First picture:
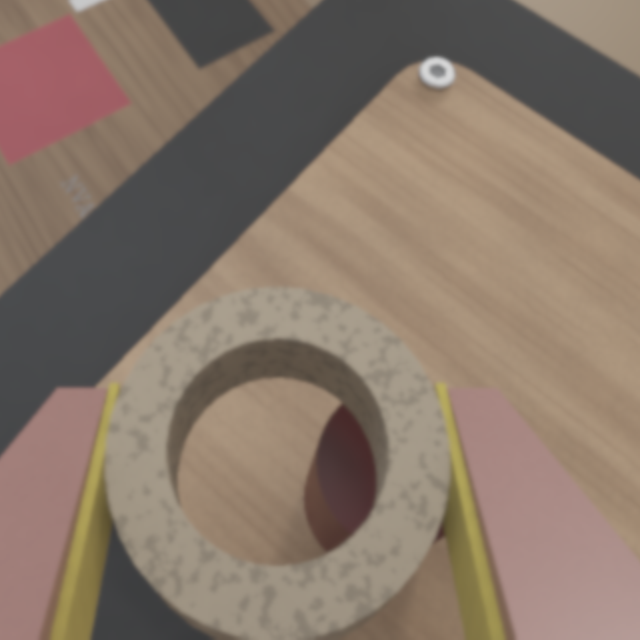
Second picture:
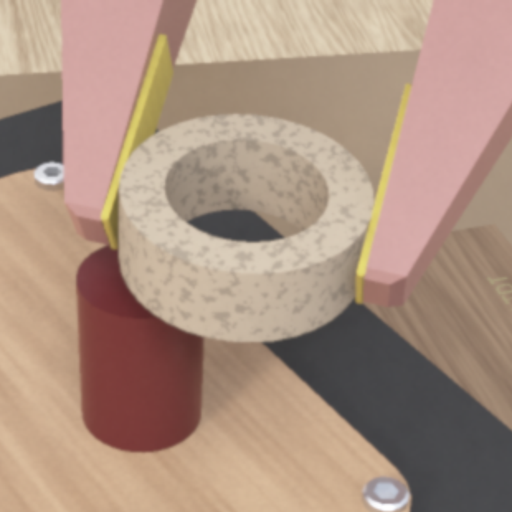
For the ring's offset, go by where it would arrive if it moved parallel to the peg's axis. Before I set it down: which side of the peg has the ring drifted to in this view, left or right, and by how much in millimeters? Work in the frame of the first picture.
Left, 13.4 millimeters

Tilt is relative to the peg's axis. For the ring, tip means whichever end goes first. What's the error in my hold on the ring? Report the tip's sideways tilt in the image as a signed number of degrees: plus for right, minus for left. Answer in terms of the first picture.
2°

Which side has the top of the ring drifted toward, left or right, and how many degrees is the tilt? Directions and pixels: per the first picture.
Left, 2°

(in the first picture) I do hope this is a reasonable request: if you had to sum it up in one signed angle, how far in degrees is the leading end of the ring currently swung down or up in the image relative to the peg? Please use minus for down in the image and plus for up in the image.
-4°

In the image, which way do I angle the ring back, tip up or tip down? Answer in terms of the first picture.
Tip up

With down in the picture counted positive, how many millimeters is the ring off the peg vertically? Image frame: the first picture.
2.1 mm
